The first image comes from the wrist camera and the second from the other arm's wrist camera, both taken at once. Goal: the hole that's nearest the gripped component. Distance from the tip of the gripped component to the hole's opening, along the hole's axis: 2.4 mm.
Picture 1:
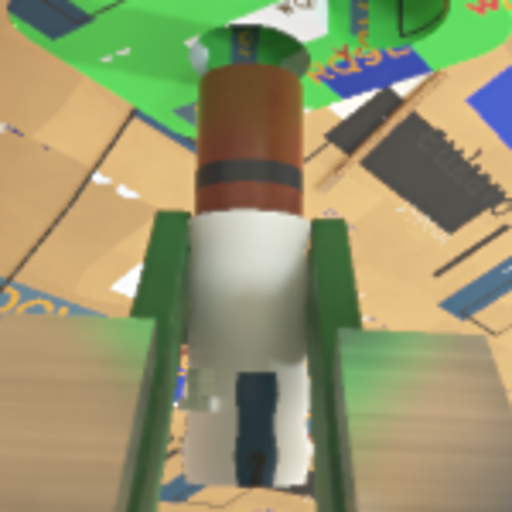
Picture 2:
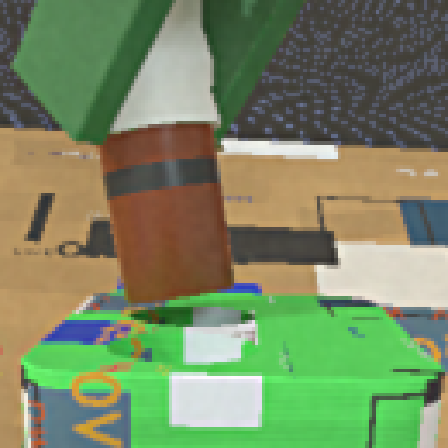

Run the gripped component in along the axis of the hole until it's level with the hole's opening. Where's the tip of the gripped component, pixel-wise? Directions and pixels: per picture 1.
[251, 68]

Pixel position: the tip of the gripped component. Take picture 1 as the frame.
[250, 83]

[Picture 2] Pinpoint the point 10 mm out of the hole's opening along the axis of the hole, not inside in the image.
[193, 238]

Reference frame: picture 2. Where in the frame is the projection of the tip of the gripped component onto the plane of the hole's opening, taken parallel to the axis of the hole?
[181, 314]

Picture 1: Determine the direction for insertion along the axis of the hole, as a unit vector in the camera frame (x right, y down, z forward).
[0.03, -0.94, 0.33]

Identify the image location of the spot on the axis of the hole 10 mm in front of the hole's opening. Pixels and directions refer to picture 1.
[246, 123]

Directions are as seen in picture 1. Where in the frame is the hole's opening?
[250, 60]

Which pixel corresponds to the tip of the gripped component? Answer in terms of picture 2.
[181, 296]

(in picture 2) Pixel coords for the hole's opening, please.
[192, 315]

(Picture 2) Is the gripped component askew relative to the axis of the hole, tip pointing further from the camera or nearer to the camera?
Nearer

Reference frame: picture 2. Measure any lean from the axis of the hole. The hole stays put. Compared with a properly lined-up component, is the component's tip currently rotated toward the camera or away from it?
The tip is rotated 6° toward the camera.

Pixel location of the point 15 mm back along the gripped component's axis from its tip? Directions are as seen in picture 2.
[162, 179]

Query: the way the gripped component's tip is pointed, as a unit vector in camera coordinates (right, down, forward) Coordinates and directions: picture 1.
[0.01, -0.99, 0.15]

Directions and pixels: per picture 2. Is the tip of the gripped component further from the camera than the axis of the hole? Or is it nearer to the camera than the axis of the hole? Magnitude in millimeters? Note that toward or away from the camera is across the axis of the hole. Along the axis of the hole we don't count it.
1.1 mm further

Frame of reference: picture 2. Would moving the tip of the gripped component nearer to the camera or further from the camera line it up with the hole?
Nearer

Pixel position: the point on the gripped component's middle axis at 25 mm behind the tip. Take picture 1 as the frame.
[248, 256]

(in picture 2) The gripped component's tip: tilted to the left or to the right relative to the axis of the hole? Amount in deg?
9° right

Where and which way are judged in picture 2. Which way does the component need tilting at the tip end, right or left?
Left

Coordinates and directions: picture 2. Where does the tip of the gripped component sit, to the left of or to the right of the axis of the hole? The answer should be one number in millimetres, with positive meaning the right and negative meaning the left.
-1.6

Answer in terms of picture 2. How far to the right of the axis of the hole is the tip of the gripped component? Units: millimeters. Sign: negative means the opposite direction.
-1.6
